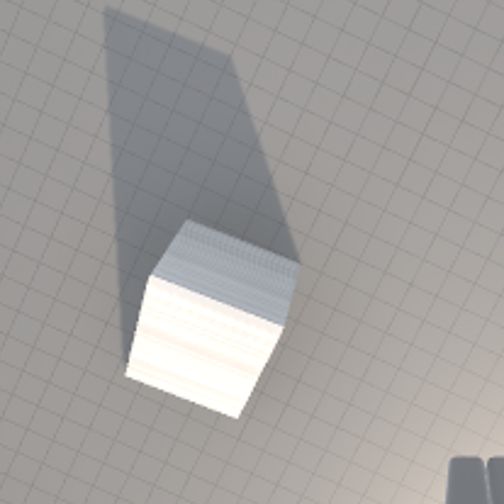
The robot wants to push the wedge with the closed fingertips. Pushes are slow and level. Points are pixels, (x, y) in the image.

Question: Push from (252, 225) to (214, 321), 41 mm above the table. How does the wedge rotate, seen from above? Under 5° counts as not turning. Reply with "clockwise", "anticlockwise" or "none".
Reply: none
